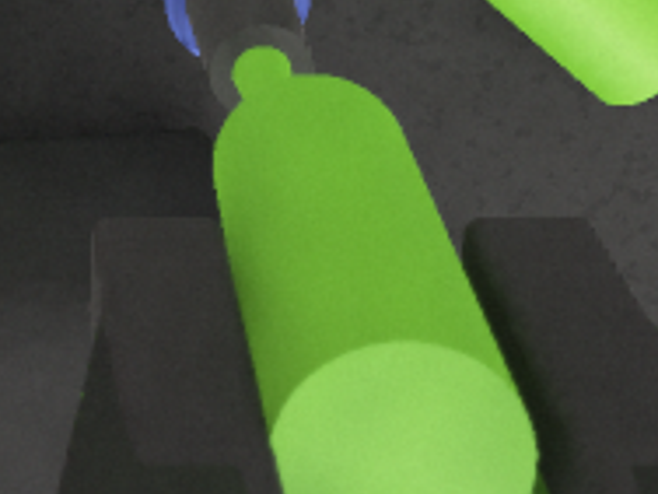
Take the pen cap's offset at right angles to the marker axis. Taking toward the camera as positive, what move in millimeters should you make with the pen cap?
-2 mm
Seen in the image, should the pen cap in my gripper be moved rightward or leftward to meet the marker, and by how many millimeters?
Leftward, 1 mm
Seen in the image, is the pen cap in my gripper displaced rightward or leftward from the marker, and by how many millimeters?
Rightward, 1 mm
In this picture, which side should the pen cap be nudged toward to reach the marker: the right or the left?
It should be nudged toward the left.
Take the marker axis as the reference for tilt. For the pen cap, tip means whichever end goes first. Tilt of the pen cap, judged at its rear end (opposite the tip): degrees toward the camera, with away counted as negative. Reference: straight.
6°
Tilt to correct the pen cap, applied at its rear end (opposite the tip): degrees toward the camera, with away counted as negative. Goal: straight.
-6°
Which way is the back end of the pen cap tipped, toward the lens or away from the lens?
Toward the lens
